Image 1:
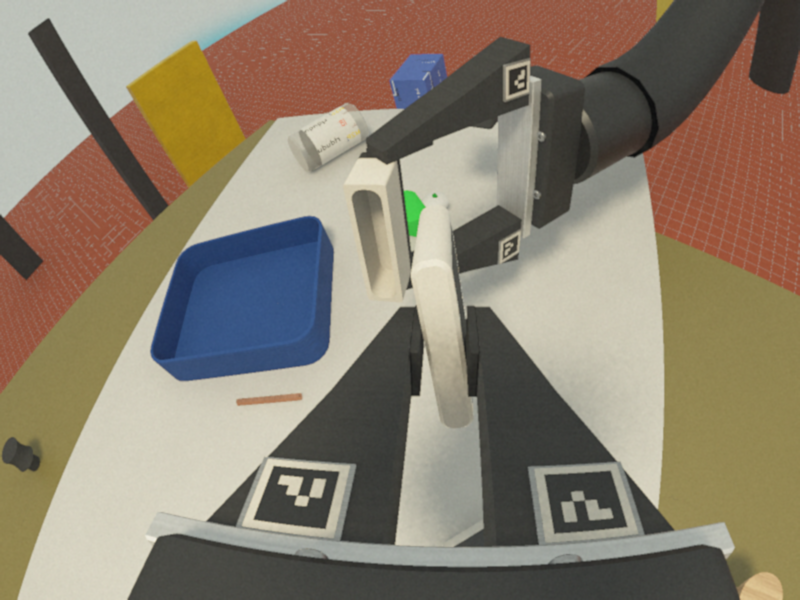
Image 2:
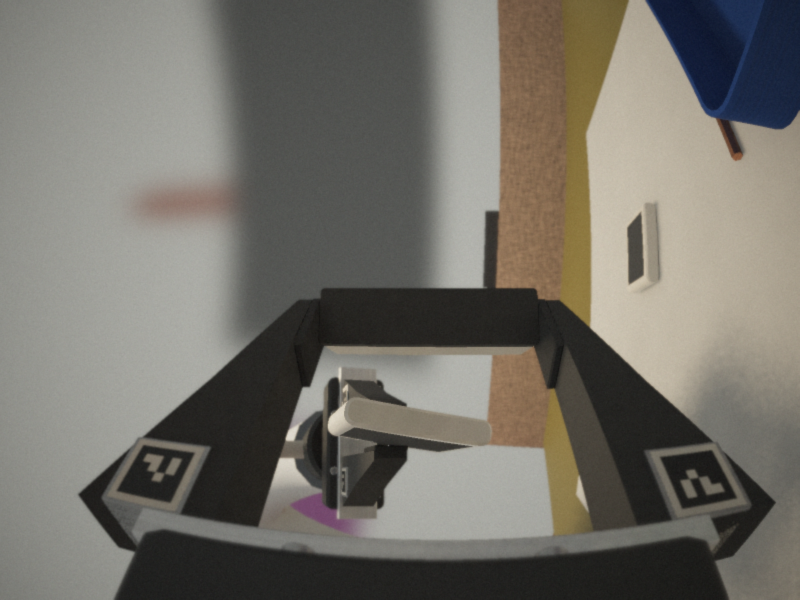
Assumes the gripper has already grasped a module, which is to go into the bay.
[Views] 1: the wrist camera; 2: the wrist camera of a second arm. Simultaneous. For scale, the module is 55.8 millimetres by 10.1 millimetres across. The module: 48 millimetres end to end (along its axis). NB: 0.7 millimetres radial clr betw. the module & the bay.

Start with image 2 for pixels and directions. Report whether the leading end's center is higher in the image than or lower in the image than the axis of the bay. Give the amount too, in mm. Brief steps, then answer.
Leading end at (422, 422), bay at (429, 330)
Gap along the axis ≈ 15.8 mm
Pushed straight in, it lands at (421, 424)
Its miss has a component of 94.2 px down in the image
Scale that way ≈ 3.09 px/mm
Offset = 94.2 / 3.09 = 30.5 mm
Answer: 30.5 mm lower

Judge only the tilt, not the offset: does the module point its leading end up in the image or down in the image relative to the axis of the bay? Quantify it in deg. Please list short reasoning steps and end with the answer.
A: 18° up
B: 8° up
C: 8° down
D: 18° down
Leading end at (422, 422)
30 mm back along its center line: (399, 430)
If it were straight, that would be at (423, 420)
The difference has a component of 9.8 px down in the image
At about 2.37 px/mm, that's 9.8 / 2.37 = 4.1 mm
Its rear end leans asin(4.1 / 30) = 8° that way, so its leading end points up in the image
Answer: B

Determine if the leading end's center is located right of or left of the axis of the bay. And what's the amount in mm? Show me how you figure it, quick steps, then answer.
Leading end at (422, 422), bay at (429, 330)
Gap along the axis ≈ 15.8 mm
Pushed straight in, it lands at (421, 424)
Its miss has a component of 7.9 px left
Scale that way ≈ 3.11 px/mm
Offset = 7.9 / 3.11 = 2.5 mm
Answer: 2.5 mm left

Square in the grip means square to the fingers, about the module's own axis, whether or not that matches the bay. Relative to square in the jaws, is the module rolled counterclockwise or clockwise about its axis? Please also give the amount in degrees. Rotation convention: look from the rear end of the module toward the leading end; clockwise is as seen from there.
9° counterclockwise

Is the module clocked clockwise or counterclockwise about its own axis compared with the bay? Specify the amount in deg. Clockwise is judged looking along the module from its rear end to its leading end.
8° counterclockwise

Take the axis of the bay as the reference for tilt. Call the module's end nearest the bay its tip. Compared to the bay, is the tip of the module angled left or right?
Right.
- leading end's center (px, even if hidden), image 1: (446, 278)
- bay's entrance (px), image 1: (375, 249)
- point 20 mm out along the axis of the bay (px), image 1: (362, 284)
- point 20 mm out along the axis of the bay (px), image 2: (429, 339)
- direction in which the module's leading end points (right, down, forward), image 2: [0.27, -0.36, -0.89]
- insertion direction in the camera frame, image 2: [-0.06, -0.24, -0.97]
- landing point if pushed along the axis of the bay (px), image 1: (451, 249)
